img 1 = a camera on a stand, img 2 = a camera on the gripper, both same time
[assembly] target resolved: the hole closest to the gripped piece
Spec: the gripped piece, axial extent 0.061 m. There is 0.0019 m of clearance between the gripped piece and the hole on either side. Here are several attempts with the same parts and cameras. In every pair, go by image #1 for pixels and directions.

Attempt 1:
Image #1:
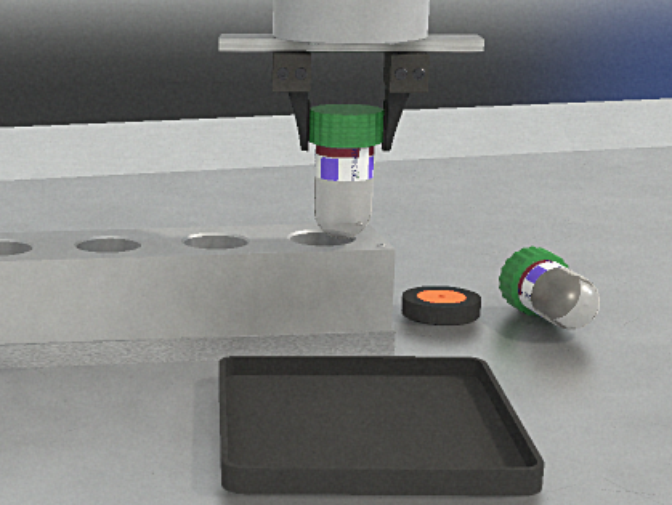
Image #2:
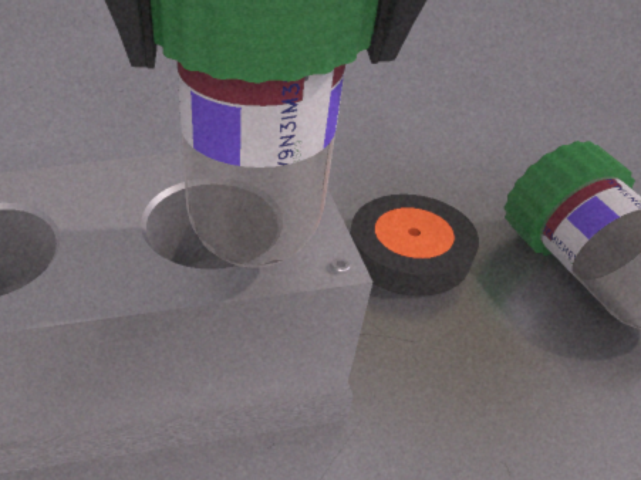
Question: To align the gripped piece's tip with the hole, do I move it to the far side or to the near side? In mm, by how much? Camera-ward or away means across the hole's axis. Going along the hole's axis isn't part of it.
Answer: 14 mm to the far side
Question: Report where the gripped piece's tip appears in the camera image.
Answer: (341, 237)
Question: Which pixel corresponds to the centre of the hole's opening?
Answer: (321, 237)
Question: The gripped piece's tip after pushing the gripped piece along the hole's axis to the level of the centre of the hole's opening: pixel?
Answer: (341, 245)
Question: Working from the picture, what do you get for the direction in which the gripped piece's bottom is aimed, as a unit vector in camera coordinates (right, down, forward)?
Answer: [0.01, 0.94, 0.34]

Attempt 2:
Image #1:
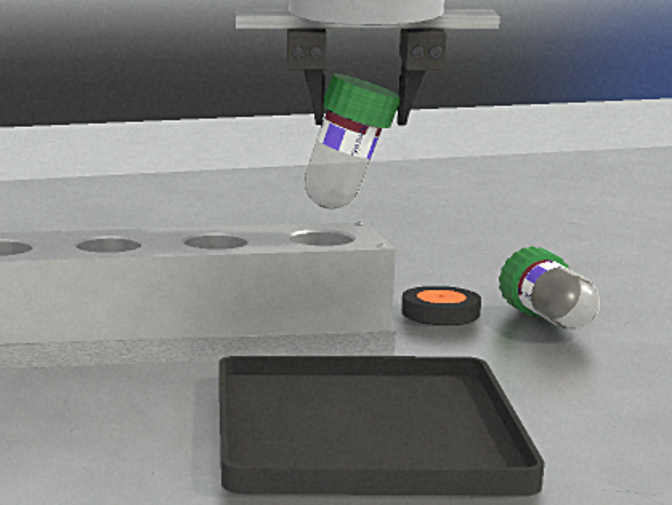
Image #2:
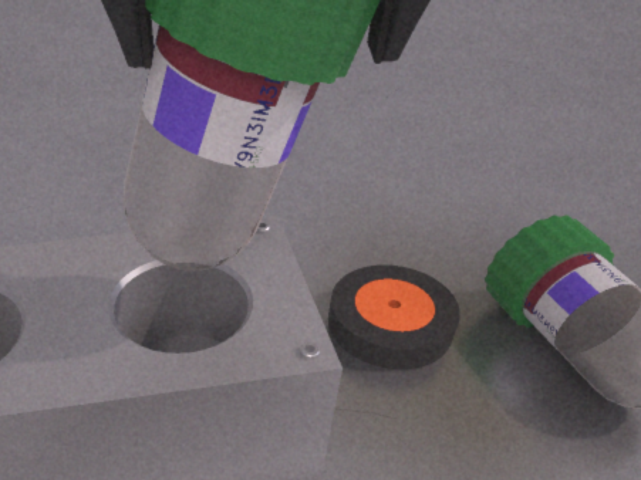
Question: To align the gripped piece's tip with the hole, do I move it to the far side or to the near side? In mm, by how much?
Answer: 3 mm to the far side
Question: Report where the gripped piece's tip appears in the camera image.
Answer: (322, 206)
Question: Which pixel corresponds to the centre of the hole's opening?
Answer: (321, 237)
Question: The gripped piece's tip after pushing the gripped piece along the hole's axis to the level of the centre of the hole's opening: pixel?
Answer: (321, 239)
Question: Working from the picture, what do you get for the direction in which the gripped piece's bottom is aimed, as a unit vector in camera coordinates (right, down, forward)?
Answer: [-0.30, 0.89, 0.34]

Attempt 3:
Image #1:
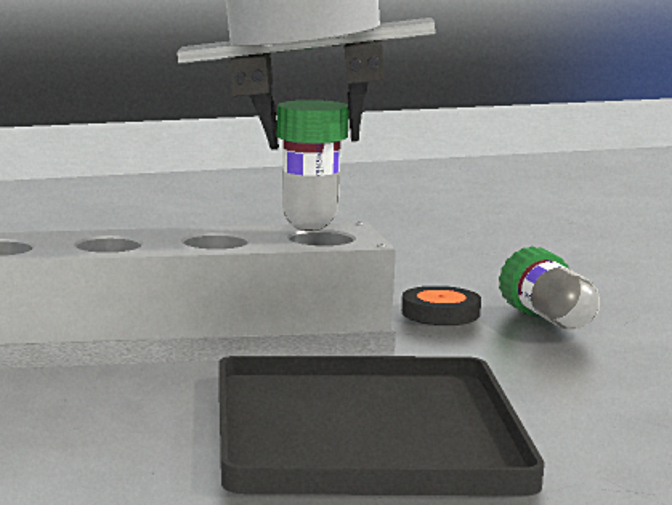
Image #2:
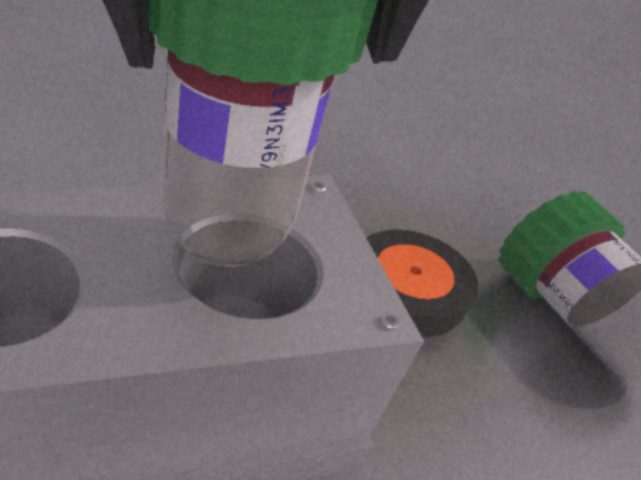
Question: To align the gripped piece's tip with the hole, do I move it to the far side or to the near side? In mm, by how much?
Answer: 0 mm
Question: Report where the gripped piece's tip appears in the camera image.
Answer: (309, 230)
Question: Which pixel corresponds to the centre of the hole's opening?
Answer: (321, 237)
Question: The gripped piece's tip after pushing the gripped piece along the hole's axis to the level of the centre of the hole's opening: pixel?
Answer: (309, 237)
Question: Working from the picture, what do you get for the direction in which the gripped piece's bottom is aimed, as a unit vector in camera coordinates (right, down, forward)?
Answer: [0.01, 0.94, 0.34]

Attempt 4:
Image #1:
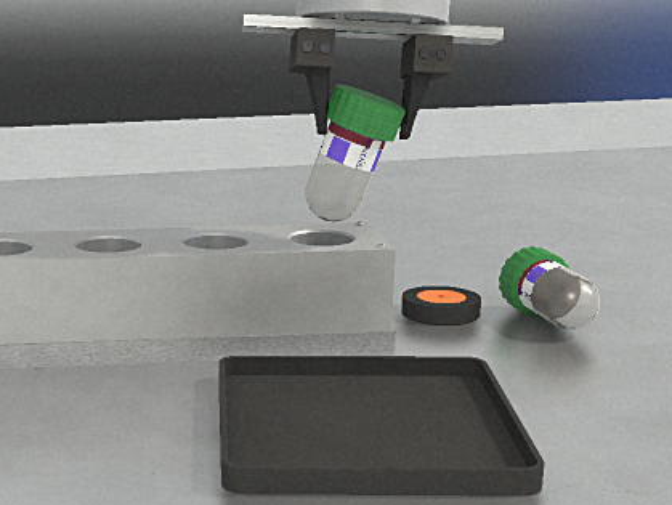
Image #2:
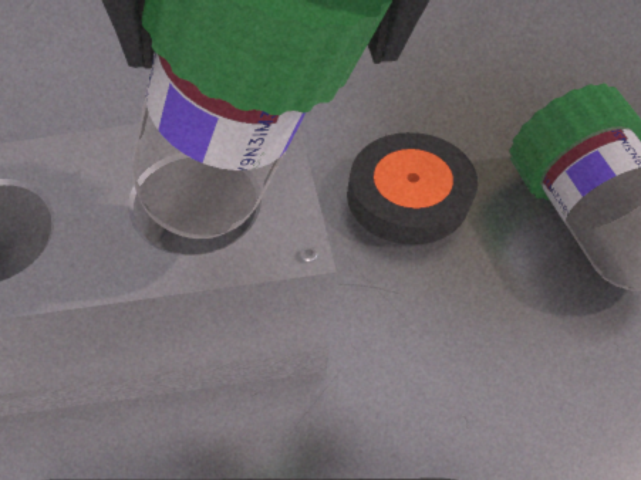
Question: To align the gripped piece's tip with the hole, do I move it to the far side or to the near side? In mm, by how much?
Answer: 13 mm to the far side
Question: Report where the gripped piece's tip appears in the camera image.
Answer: (323, 219)
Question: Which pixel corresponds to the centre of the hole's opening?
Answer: (321, 237)
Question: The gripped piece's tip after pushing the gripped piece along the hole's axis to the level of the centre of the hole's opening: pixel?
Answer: (322, 244)
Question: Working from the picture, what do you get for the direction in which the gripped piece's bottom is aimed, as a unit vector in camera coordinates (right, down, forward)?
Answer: [-0.32, 0.88, 0.35]

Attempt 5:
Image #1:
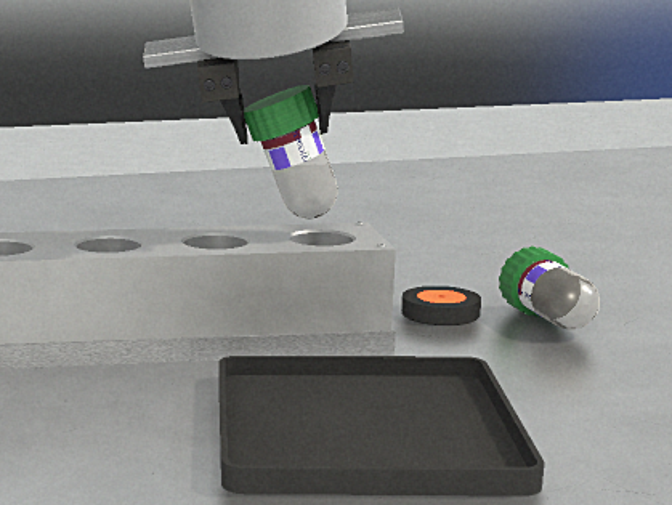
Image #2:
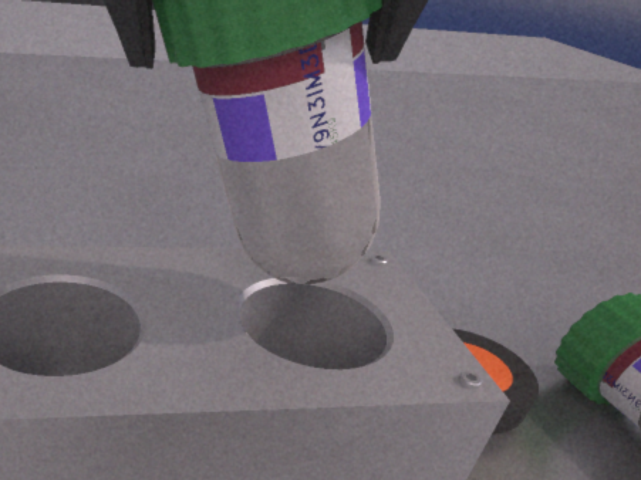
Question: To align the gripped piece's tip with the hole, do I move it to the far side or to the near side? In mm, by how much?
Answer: 1 mm to the near side
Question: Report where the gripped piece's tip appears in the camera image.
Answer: (318, 216)
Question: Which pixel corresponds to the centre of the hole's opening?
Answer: (321, 237)
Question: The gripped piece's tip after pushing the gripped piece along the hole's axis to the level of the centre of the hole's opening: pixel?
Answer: (317, 236)
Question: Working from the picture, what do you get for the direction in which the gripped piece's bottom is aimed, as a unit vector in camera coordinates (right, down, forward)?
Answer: [0.37, 0.89, 0.28]

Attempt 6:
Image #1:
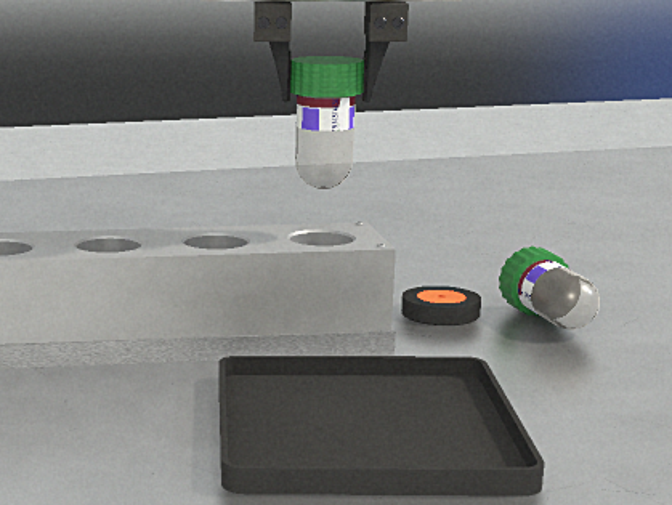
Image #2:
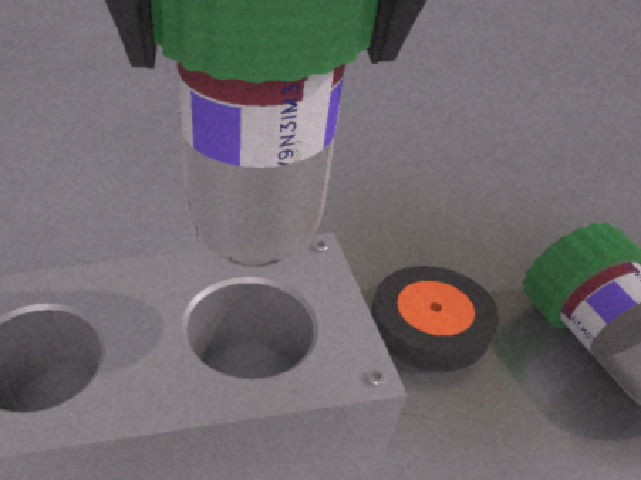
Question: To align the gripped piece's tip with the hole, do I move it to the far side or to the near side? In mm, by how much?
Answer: 0 mm
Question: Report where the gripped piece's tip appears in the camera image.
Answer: (323, 188)
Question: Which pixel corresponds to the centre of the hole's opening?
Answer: (321, 237)
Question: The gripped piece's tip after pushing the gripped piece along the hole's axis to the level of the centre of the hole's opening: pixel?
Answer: (321, 237)
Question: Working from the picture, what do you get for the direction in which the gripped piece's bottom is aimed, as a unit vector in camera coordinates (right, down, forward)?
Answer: [0.01, 0.94, 0.34]
